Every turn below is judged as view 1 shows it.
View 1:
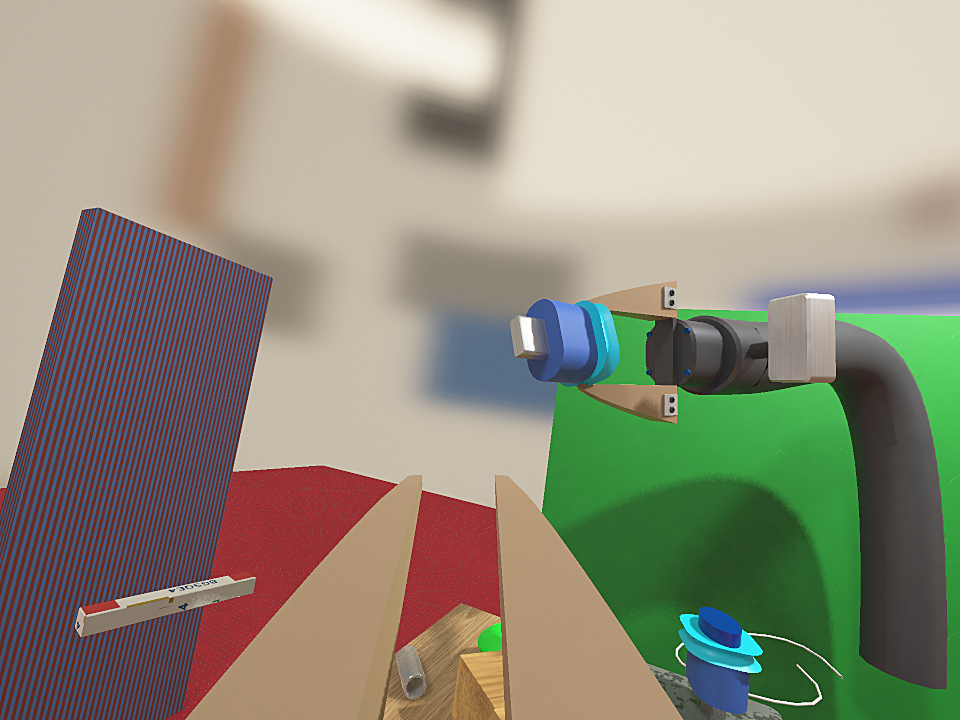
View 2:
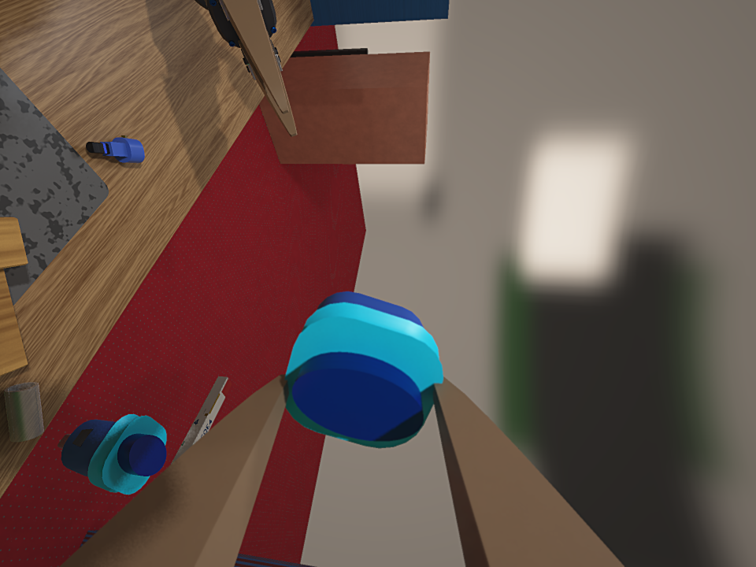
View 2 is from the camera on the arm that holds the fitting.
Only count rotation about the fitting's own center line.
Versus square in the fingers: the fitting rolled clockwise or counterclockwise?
counterclockwise
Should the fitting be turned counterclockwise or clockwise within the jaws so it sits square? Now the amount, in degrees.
clockwise, 18°
